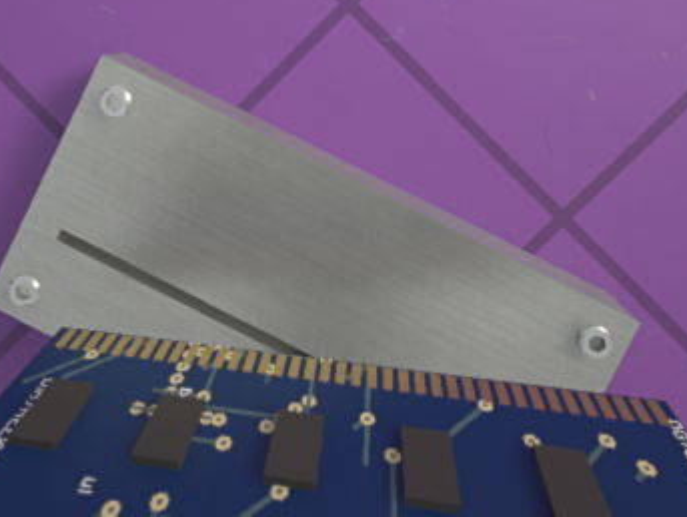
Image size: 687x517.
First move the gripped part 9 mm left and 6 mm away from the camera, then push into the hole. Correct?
No. Tilt the gripped part's back end 5 degrees right and 7 degrees towards the camera, pivoting on its leading end. Roll it 24 degrees clockwise, as seen from its back end. Then make that move, and push it straight in.

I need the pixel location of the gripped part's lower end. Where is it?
[341, 365]

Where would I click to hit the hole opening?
[281, 347]

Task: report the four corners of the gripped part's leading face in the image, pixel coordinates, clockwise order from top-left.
[74, 327], [649, 397], [647, 409], [74, 337]

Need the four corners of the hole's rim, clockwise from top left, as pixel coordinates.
[68, 232], [504, 453], [498, 464], [63, 243]

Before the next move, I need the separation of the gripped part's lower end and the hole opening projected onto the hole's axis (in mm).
13 mm

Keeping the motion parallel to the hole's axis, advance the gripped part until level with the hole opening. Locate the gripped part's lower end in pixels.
[339, 313]
